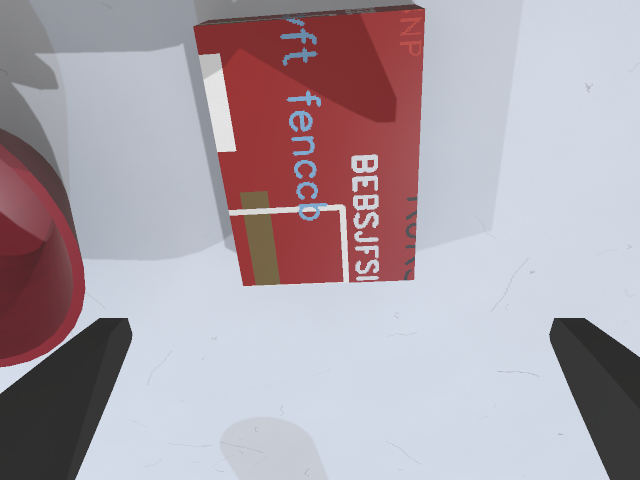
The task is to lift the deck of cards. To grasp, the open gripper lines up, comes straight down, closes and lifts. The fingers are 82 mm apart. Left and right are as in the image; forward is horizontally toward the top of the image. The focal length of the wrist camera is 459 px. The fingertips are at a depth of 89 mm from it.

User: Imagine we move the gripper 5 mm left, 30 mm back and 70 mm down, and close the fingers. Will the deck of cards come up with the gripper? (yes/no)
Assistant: yes
